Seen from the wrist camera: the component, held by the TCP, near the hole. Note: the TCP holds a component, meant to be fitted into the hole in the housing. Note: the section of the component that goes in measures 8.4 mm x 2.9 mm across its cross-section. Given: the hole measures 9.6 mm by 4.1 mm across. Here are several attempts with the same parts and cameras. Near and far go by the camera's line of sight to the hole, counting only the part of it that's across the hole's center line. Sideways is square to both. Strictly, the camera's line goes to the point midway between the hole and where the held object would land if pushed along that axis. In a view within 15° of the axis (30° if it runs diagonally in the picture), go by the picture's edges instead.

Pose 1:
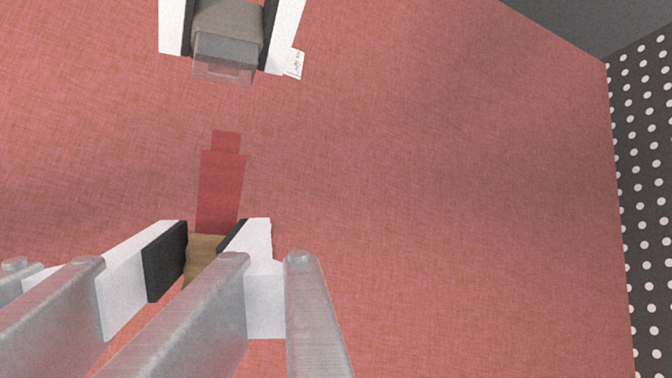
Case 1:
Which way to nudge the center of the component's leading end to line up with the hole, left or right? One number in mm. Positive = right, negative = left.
-2

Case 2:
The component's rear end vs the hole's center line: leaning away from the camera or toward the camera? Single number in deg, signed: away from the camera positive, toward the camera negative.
23

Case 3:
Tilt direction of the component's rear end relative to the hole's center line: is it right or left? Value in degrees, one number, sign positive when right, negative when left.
-3

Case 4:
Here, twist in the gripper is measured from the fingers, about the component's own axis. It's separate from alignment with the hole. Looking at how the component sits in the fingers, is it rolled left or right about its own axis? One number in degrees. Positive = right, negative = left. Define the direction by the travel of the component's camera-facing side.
16

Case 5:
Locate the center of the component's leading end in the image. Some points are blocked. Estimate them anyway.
x=227, y=131

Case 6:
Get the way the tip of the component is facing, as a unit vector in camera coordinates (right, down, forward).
[0.11, -0.99, 0.02]

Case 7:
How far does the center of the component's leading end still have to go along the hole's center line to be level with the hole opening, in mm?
22 mm

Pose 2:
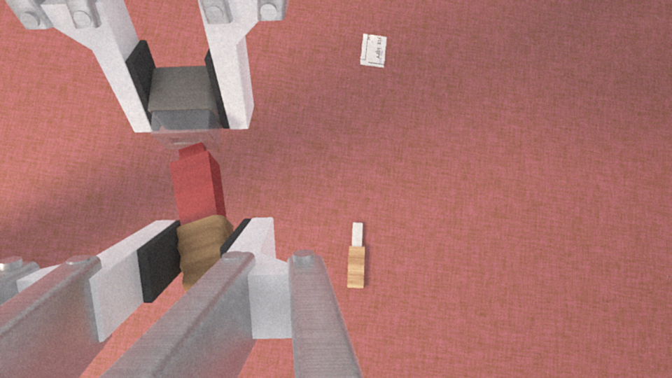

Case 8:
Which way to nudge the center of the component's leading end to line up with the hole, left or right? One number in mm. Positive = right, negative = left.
-2

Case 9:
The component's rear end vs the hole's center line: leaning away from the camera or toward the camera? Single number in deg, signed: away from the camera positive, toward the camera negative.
-15

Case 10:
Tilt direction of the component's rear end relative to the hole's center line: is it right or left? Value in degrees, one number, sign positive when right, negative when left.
11

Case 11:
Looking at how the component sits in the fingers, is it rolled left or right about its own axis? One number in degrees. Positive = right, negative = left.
-7

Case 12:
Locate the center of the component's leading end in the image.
x=192, y=147

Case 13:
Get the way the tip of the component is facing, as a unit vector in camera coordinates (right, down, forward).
[-0.28, -0.84, 0.46]

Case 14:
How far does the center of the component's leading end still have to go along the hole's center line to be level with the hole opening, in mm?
2 mm

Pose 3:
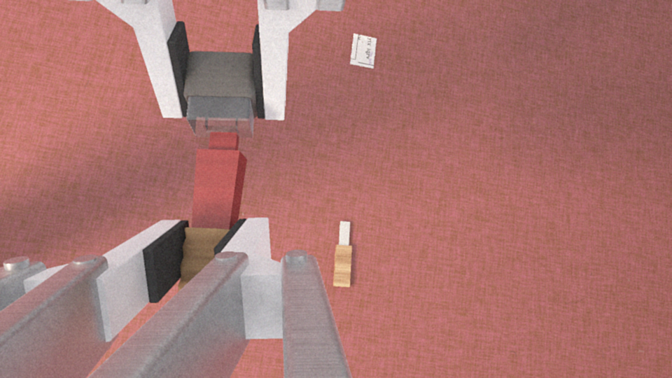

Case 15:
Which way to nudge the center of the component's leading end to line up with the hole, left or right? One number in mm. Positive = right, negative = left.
-1

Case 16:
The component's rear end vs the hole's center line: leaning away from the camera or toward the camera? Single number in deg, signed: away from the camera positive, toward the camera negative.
7

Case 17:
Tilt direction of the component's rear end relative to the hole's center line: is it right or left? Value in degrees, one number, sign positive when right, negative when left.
-2

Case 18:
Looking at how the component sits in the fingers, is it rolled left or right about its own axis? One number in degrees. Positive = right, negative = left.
0

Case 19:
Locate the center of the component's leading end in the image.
x=225, y=133

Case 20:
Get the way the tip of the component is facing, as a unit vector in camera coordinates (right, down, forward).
[0.05, -0.98, 0.21]

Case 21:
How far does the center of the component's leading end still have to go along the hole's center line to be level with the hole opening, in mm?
3 mm

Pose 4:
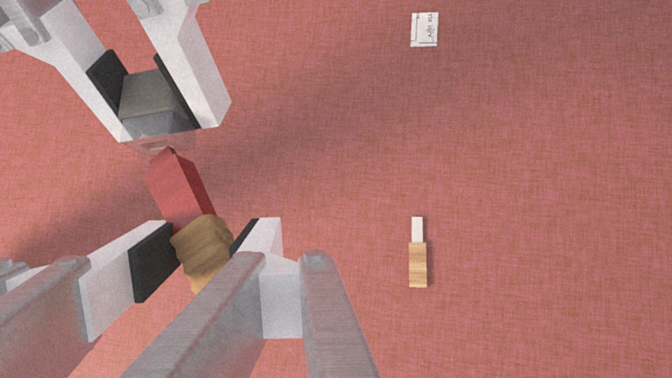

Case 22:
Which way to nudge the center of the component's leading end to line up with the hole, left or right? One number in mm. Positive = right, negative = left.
-1

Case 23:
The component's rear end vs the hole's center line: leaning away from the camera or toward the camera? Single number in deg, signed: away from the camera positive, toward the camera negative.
-19

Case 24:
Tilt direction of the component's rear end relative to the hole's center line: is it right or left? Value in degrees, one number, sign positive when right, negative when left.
24

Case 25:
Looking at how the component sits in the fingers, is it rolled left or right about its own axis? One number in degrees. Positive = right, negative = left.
-19

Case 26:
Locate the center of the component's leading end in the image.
x=161, y=154

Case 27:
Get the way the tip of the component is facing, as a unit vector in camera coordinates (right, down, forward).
[-0.51, -0.78, 0.36]

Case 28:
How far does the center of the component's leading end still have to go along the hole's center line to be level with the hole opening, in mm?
2 mm

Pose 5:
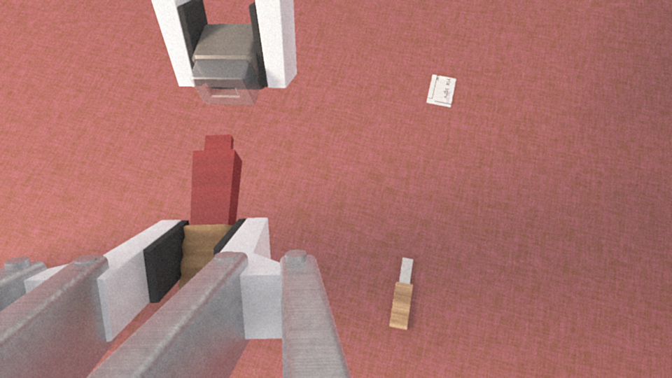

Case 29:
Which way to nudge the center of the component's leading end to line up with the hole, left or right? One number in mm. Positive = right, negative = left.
-3

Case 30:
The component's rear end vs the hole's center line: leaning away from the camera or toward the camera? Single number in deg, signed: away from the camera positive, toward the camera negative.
5

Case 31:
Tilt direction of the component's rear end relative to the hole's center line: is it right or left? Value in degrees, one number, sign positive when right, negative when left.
12

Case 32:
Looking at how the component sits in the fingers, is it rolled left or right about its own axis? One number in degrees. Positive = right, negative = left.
0

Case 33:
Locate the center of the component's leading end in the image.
x=219, y=136

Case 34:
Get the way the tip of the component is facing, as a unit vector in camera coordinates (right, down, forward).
[-0.02, -0.95, 0.31]

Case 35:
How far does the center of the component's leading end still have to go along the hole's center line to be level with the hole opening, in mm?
16 mm
